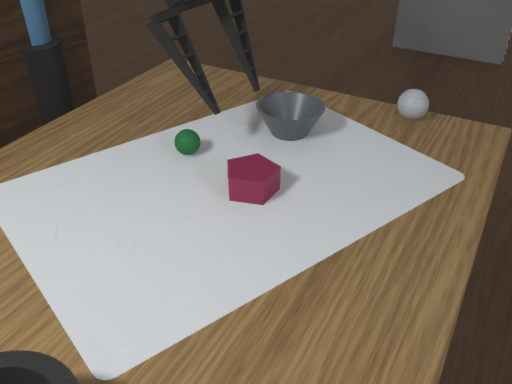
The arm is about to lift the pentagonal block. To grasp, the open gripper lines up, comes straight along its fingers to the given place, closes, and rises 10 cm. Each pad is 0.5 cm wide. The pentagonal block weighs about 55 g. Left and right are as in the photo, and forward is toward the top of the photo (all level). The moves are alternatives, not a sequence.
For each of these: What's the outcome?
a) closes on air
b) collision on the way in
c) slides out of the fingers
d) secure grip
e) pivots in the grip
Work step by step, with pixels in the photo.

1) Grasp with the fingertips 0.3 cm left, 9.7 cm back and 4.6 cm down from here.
Open fingertips: [212, 194] and [253, 165]
Their height above the table: 0.5 cm
Way in: clear.
The fingers overlap it by 1.7 cm from their tips.
They meet a corner or a slope.
That's too steep for friction to hold.
Answer: c

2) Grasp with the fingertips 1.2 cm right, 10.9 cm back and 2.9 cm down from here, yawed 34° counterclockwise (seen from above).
Open fingertips: [246, 191] and [249, 154]
Their height above the table: 2.1 cm
Way in: clear.
The fingers overlap it by 0.9 cm from their tips.
Width at the pads: 5.0 cm
Once gripped, the pads press on it about 20° from head-on.
Weight: about 55 g
Center of mass: [251, 178]
The pads can hold that.
Answer: d

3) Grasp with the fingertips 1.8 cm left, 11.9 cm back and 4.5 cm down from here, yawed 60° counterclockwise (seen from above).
Open fingertips: [206, 173] and [232, 208]
Their height above the table: 0.5 cm
Way in: clear.
Between the pads: nothing. They close 0.5 cm to the side of it.
Answer: a

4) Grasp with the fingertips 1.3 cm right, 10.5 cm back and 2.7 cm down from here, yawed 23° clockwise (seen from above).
Open fingertips: [218, 177] and [277, 158]
Their height above the table: 2.4 cm
Way in: clear.
The fingers overlap it by 0.6 cm from their tips.
Width at the pads: 4.8 cm
Once gripped, the pads press on it about 20° from head-on.
Weight: about 55 g
Center of mass: [251, 178]
The pads can hold that.
Answer: d

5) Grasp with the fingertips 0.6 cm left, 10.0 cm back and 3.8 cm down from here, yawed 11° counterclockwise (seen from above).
Open fingertips: [214, 191] and [245, 158]
Their height above the table: 1.3 cm
Way in: clear.
The fingers overlap it by 1.5 cm from their tips.
They meet a corner or a slope.
That's too steep for friction to hold.
Answer: c

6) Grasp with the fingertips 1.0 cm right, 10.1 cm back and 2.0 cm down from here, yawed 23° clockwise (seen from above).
Open fingertips: [215, 169] and [274, 151]
Their height above the table: 3.0 cm
Way in: clear.
Between the pads: nothing. They close 0.1 cm short of it.
Answer: a

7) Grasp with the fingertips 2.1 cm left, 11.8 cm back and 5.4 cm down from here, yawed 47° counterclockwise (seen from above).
Open fingertips: [211, 178] and [221, 216]
Their height above the table: -0.4 cm
Way in: a finger hits the table at [217, 215].
Answer: b
